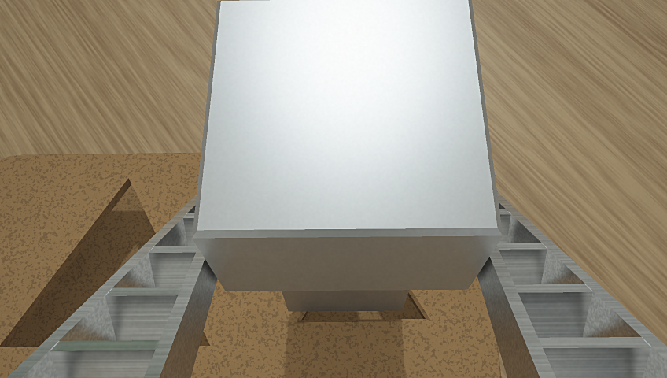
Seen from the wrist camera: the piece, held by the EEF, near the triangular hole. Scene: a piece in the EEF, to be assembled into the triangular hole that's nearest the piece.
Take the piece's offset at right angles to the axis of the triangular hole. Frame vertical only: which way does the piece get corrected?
Toward the bottom
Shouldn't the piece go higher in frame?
No
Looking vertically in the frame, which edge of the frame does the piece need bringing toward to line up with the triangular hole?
The bottom edge
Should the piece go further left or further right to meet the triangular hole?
right
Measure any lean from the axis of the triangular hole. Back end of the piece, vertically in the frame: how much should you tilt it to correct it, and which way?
2°, down
